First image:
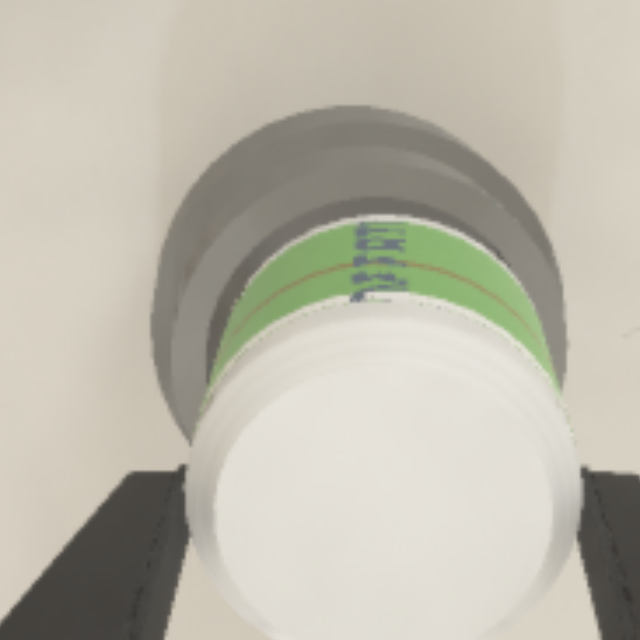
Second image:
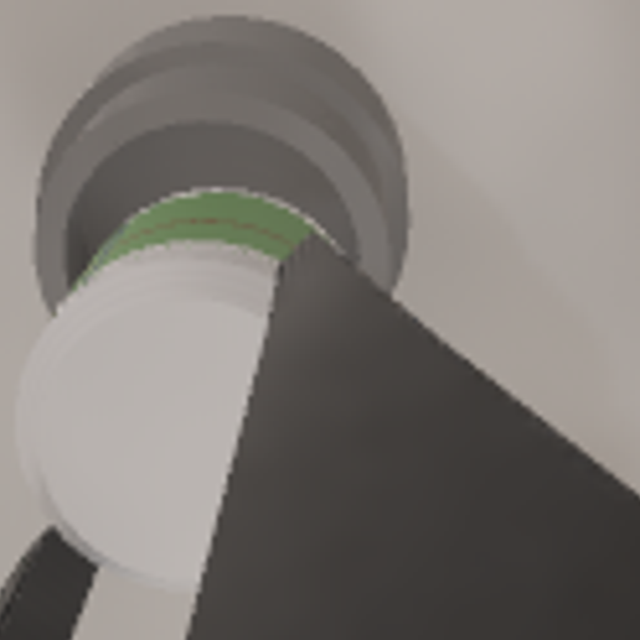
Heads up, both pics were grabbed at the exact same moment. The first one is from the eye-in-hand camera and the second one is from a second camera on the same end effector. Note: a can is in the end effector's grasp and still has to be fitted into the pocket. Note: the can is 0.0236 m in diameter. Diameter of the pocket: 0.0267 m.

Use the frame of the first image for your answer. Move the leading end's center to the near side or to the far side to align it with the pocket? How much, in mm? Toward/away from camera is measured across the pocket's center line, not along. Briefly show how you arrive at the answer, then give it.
The first image: leading end at (383, 361), pocket at (372, 362)
The second image: leading end at (224, 320), pocket at (211, 262)
Let g be the gap along the axis, d the offset away from the first image's camera, and s the offset to the right in the first image
s ≈ 0.8 mm
In the first image it looks 0.2 mm out along the axis: 0.33 g + 0.94 d - 0.01 s = 0.2
In the second image it looks 4.3 mm out along the axis: 0.44 g - 0.06 d + 0.9 s = 4.3
Solving: g = 7.8 mm, d = -2.5 mm
Answer: 2.5 mm to the far side
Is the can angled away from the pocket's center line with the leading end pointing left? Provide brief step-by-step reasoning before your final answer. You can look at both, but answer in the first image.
Leading end at (383, 361)
20 mm back along its center line: (383, 491)
If it were straight, that would be at (425, 467)
The difference has a component of 48.4 px left
At about 16.73 px/mm, that's 48.4 / 16.73 = 2.9 mm
Its back end leans asin(2.9 / 20) = 8° that way, so its leading end points right
Answer: No
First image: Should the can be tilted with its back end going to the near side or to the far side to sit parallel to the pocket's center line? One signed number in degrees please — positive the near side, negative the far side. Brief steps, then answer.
Leading end at (383, 361)
20 mm back along its center line: (383, 491)
If it were straight, that would be at (425, 467)
The difference has a component of 9.6 px to the far side
At about 15.26 px/mm, that's 9.6 / 15.26 = 0.6 mm
Its back end leans asin(0.6 / 20) = 2° that way, so its leading end points to the near side
Answer: 2
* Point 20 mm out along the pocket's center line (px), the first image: (408, 458)
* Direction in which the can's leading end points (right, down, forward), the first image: [0.00, -0.50, 0.87]
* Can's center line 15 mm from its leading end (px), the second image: (204, 390)
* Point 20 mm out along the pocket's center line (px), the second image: (177, 378)
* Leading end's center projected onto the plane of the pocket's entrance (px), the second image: (234, 279)
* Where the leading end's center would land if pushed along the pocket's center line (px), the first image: (371, 330)
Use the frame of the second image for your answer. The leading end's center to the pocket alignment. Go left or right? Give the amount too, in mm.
2.4 mm left
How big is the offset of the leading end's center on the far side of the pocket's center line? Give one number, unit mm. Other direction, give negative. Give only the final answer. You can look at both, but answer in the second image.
1.0
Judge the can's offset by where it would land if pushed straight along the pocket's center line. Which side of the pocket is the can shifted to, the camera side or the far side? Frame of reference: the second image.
The far side, 1.0 mm.
